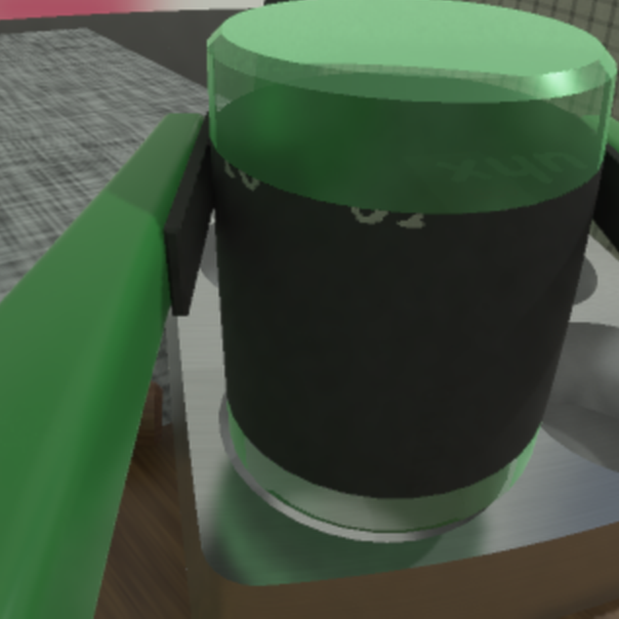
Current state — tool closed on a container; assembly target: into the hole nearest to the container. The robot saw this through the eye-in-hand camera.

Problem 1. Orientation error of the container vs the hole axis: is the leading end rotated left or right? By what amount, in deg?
Right, 7°

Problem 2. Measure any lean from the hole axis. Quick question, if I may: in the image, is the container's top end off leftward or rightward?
It is off 7° leftward.

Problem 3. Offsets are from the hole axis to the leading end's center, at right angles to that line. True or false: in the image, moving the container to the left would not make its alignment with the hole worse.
True

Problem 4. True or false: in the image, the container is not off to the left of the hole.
True

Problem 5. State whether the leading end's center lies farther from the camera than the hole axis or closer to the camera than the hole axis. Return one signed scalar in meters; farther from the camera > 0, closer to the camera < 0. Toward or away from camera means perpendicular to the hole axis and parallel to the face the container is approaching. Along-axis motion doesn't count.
-0.008

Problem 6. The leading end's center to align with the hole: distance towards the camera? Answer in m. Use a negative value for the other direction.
-0.008

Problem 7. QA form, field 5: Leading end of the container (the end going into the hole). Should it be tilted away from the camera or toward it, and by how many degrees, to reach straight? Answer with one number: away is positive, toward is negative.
-3°
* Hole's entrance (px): (368,424)
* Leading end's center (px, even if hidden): (382,418)
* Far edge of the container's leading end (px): (403,336)
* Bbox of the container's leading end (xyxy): [240, 334, 522, 529]
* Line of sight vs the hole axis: 48°
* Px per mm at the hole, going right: 4.9
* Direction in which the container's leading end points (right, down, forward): [0.00, 0.93, 0.37]
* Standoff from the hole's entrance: 0.010 m
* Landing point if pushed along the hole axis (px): (372,454)
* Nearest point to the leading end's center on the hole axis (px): (378,388)
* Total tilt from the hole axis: 7°
